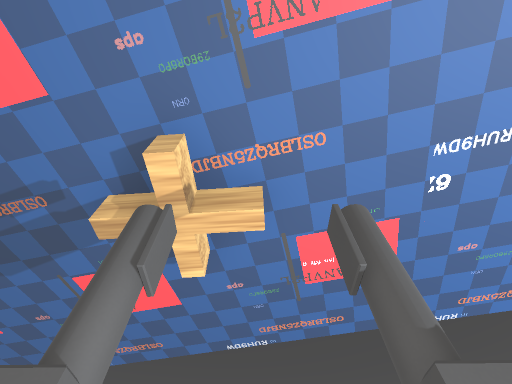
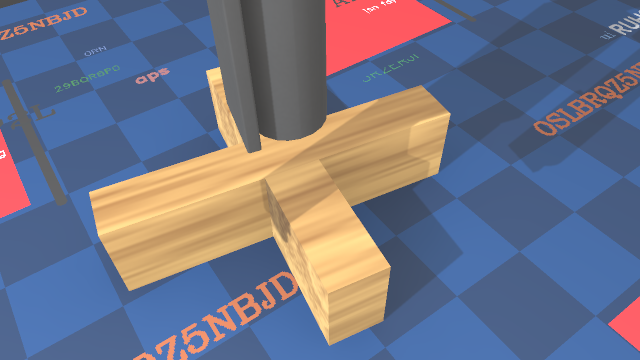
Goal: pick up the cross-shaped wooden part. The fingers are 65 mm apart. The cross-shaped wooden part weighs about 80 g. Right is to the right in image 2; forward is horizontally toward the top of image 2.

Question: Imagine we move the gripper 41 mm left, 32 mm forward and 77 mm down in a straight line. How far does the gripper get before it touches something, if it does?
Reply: About 74 mm
